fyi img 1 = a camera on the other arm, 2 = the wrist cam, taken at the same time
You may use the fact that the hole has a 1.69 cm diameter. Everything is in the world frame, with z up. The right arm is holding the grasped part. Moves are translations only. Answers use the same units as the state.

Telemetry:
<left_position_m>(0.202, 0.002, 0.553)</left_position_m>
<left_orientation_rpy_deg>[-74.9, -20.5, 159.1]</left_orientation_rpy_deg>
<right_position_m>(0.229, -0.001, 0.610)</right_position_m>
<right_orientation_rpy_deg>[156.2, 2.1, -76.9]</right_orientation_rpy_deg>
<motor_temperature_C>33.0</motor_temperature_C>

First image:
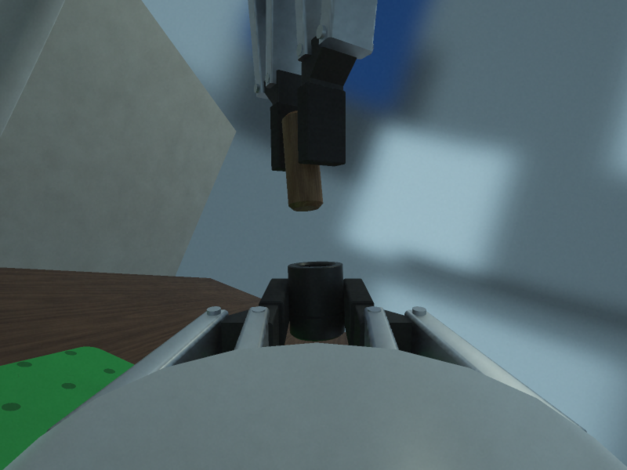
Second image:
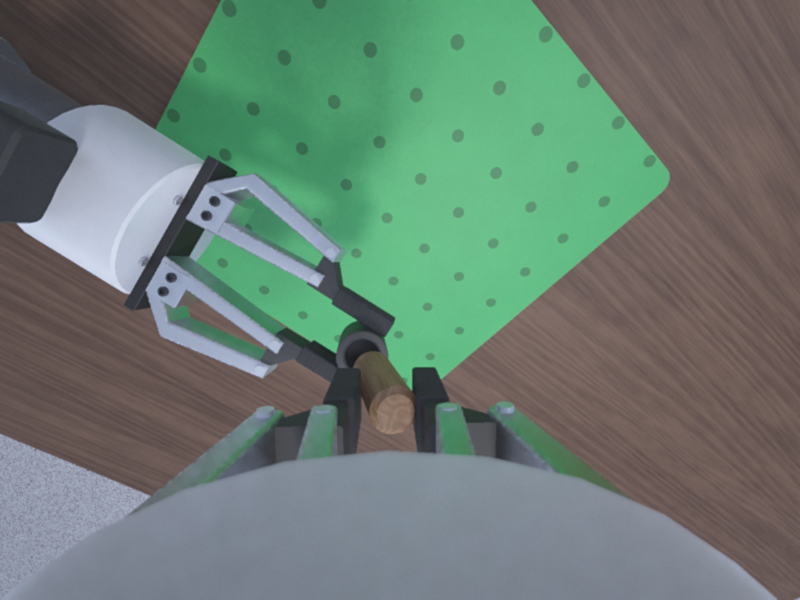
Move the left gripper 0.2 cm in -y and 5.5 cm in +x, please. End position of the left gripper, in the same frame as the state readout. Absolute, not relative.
(0.257, 0.000, 0.553)
